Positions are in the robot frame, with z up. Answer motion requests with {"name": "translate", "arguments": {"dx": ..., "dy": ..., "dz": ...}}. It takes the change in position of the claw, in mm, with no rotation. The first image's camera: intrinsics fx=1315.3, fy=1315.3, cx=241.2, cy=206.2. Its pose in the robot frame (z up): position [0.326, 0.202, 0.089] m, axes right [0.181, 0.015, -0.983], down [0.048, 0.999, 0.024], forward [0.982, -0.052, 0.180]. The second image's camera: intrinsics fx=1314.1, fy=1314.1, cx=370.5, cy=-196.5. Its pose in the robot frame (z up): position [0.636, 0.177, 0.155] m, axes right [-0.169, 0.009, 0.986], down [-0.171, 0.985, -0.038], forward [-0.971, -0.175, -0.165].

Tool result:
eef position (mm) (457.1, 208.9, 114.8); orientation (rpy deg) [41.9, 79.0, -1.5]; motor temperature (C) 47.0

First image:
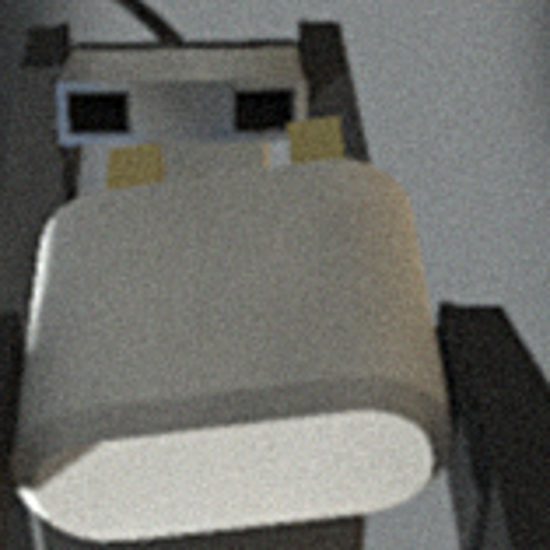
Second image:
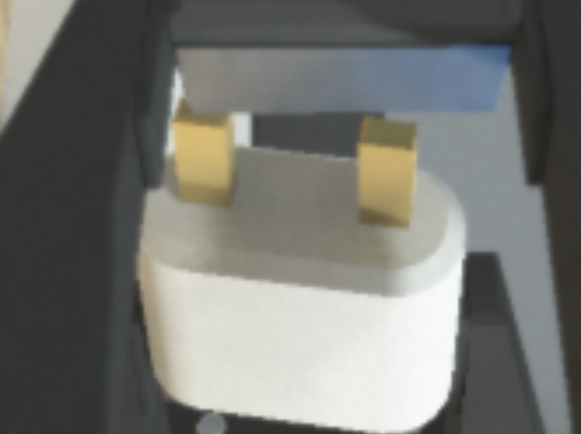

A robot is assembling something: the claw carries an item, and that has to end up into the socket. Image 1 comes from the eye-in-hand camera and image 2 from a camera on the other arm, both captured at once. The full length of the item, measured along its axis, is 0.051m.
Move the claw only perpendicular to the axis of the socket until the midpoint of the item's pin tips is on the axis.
{"name": "translate", "arguments": {"dx": -1.1, "dy": 0.0, "dz": 5.6}}
